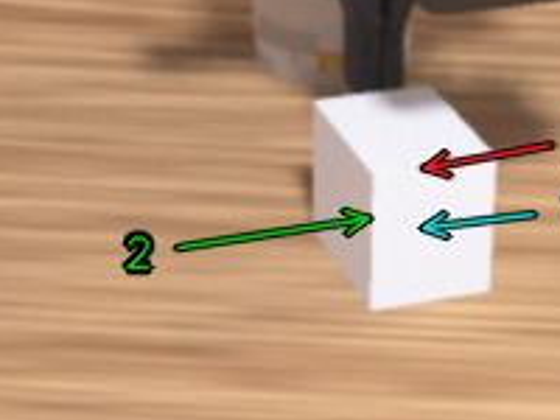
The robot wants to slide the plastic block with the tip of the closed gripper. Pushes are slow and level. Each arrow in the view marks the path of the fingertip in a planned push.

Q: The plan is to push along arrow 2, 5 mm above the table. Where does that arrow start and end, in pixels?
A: From (177, 247) to (368, 218)

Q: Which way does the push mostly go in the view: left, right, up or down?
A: right

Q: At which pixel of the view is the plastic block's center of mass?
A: (401, 195)

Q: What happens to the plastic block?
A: It slides, and turns clockwise by about 40° (seen from above).
